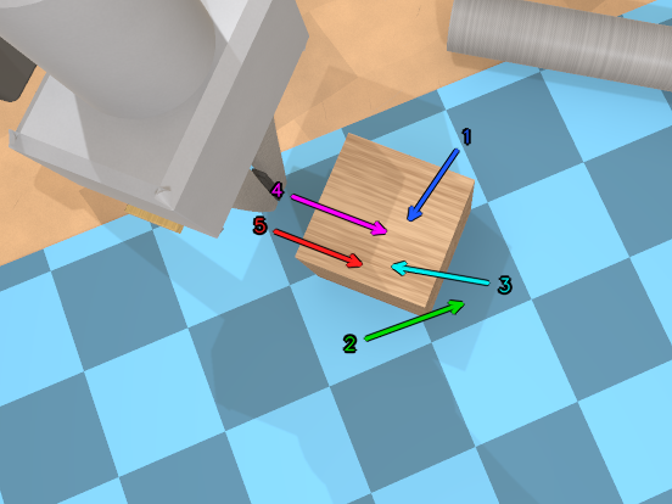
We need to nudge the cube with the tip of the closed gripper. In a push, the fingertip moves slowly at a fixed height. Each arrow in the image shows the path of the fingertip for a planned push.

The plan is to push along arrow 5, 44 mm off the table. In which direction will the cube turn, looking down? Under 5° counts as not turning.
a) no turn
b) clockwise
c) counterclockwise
c
